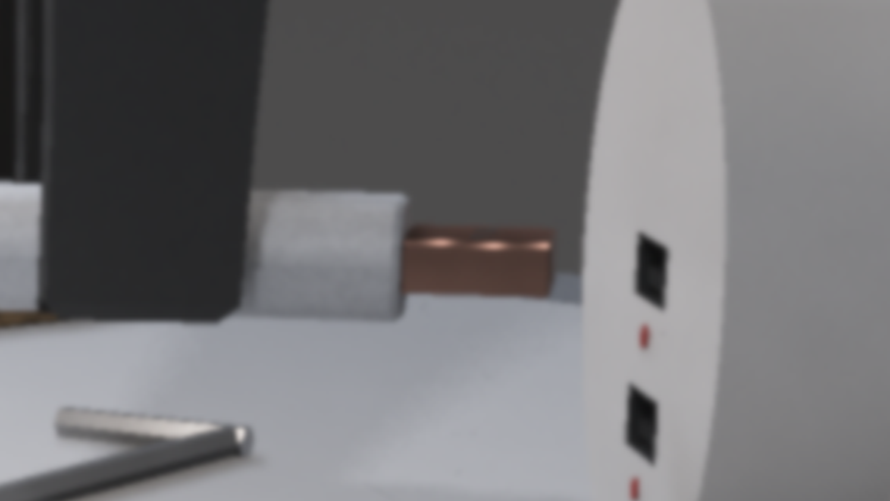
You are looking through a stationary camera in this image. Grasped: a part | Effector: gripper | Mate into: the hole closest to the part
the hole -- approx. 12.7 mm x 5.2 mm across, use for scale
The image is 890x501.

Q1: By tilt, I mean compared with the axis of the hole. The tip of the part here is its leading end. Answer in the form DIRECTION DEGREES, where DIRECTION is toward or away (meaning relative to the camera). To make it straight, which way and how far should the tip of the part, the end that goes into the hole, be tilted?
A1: away 12.5
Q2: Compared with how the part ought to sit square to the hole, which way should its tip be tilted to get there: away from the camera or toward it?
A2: Away from the camera
